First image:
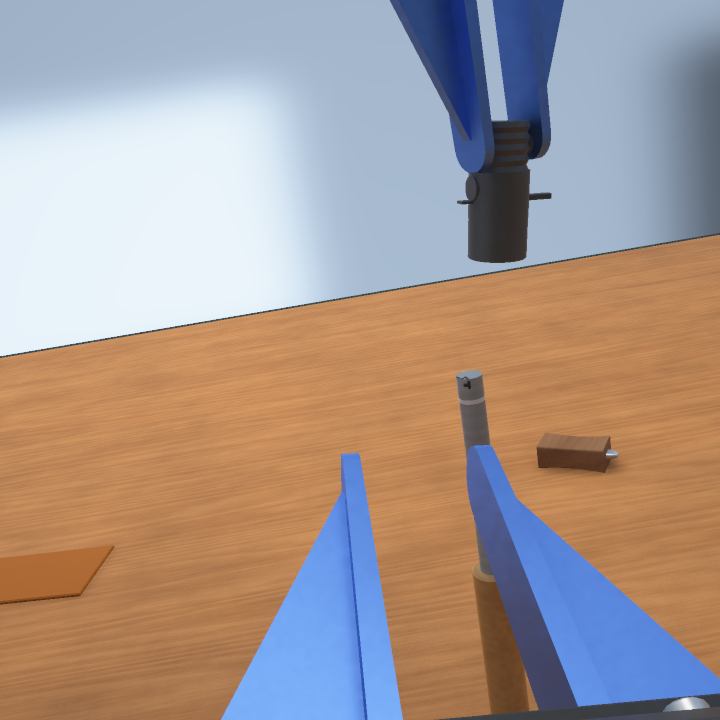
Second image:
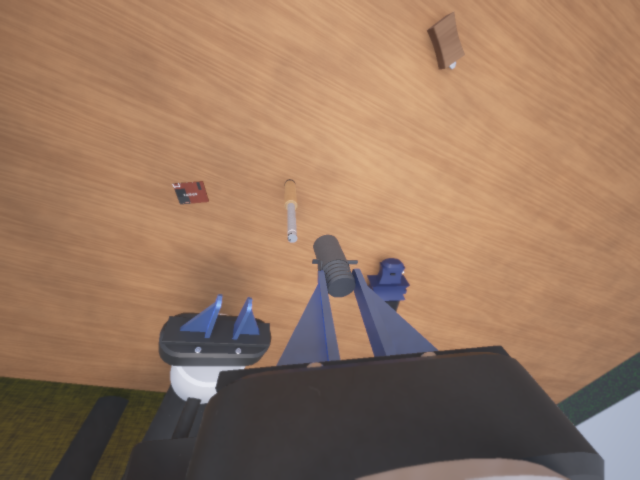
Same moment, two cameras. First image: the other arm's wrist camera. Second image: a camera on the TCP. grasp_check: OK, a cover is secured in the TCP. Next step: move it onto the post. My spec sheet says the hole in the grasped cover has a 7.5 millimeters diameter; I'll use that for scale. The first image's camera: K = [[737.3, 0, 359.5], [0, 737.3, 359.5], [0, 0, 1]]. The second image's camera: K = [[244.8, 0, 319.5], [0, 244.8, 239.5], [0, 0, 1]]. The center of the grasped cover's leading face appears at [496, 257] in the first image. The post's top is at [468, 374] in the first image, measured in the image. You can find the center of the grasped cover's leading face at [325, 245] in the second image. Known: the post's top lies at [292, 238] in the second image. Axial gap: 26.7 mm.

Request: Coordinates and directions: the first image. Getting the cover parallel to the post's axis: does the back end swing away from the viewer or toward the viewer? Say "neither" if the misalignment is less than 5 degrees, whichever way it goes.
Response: neither
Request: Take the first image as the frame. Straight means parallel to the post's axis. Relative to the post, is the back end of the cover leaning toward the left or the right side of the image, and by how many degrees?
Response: Toward the right side, 7 degrees
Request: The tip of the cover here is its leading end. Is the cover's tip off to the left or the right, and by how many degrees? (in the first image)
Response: The left, 7°
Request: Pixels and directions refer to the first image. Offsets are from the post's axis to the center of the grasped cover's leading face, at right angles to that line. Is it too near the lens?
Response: No
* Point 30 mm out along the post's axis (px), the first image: [455, 263]
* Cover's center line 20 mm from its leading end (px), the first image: [498, 183]
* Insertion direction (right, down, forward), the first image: [0.16, 0.95, 0.28]
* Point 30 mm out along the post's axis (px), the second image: [293, 263]
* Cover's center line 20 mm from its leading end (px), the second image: [333, 266]
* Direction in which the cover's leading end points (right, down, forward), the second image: [-0.21, -0.58, 0.79]
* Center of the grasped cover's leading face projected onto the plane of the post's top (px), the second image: [320, 225]
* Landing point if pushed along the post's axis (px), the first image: [506, 348]
